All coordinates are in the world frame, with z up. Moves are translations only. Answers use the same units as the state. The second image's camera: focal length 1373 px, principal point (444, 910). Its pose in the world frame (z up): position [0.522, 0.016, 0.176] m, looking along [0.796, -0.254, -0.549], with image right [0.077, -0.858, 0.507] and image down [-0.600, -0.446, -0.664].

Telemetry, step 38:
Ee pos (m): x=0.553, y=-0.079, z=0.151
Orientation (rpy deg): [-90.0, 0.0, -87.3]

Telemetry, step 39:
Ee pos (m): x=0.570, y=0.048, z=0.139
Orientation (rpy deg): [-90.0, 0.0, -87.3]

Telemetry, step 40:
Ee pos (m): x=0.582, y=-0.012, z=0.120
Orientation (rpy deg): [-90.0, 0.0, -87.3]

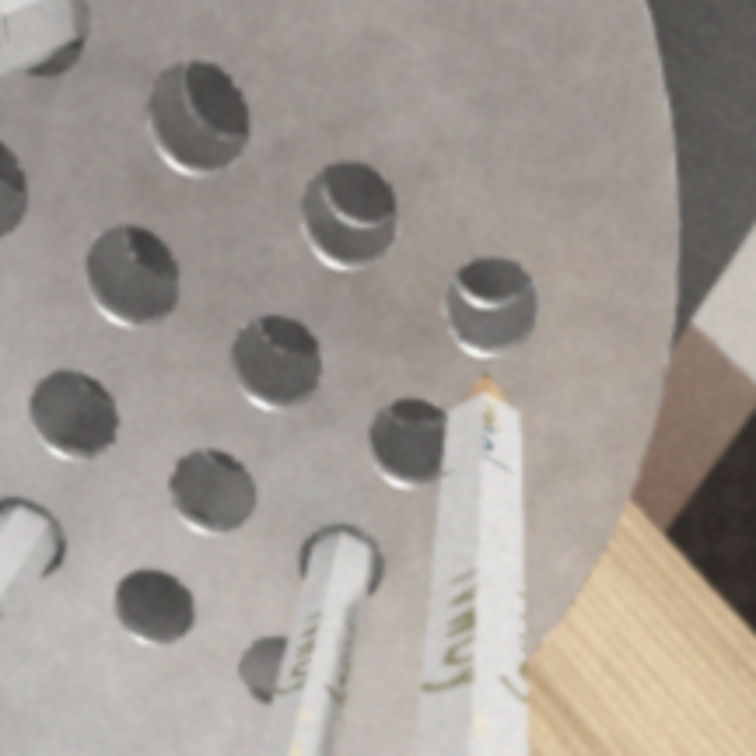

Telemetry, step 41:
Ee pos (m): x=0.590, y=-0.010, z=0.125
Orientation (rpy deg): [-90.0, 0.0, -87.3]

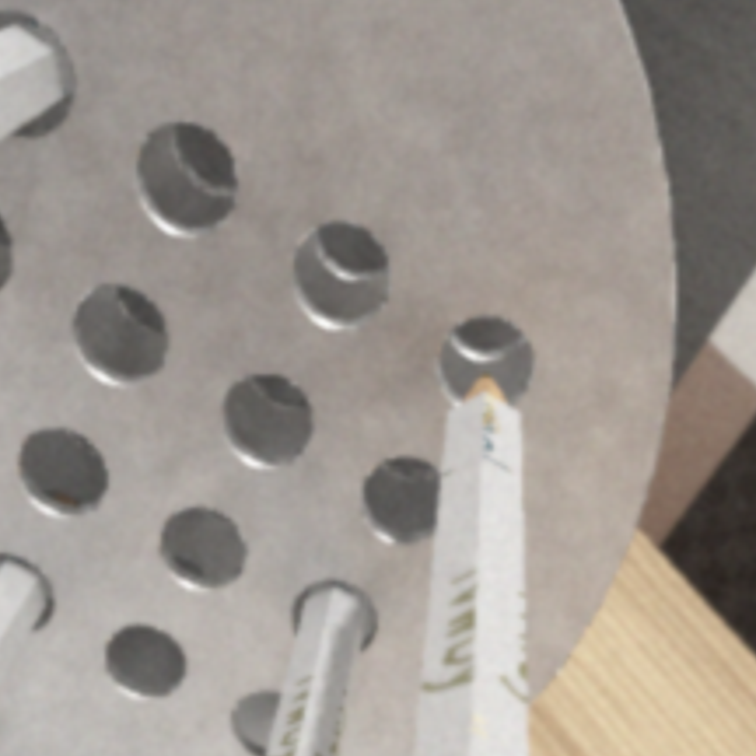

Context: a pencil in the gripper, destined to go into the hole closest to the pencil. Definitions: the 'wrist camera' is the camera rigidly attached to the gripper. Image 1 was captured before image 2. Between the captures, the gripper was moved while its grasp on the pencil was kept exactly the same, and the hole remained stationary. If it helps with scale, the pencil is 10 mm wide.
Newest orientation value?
[-90.0, 0.0, -87.3]

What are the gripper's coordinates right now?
x=0.590, y=-0.010, z=0.125

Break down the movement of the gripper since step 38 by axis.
x=0.037, y=0.069, z=-0.026

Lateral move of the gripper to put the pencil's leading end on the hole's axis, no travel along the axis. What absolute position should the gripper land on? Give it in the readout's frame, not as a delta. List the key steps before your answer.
Now at x=0.590, y=-0.010, z=0.125
Move by x=0.000, y=0.001, z=0.001
x: 0.590 + 0.000 = 0.590
y: -0.010 + 0.001 = -0.009
z: 0.125 + 0.001 = 0.126
Answer: x=0.590, y=-0.009, z=0.126
